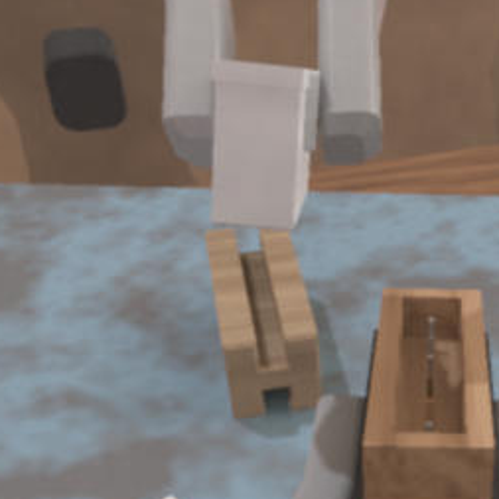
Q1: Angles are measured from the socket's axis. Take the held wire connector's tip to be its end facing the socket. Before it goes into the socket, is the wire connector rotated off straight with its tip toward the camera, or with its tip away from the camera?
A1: It's rotated with its tip toward the camera.

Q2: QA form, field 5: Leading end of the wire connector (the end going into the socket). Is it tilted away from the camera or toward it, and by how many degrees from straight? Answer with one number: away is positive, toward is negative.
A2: -12°

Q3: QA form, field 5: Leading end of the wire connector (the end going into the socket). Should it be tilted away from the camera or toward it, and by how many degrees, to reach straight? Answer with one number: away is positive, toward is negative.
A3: 12°

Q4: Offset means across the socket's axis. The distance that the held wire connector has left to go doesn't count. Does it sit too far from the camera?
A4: Yes.

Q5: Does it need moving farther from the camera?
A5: No.

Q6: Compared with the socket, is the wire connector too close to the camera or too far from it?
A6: Too far

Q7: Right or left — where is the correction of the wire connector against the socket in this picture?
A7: Right

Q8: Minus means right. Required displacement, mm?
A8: -20.4 mm

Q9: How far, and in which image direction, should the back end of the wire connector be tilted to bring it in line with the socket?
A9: 5° to the left

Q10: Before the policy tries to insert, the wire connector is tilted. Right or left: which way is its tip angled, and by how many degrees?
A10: Left, 5 degrees
